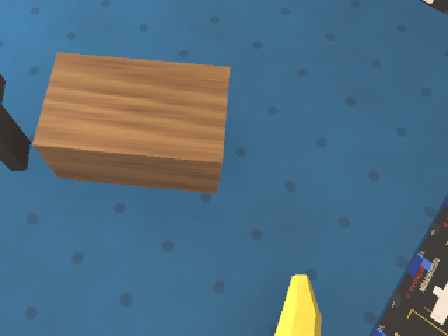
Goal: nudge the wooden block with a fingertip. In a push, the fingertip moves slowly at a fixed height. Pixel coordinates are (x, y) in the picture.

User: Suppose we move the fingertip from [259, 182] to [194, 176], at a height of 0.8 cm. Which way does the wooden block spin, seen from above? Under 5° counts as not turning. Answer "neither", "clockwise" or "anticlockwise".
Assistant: clockwise
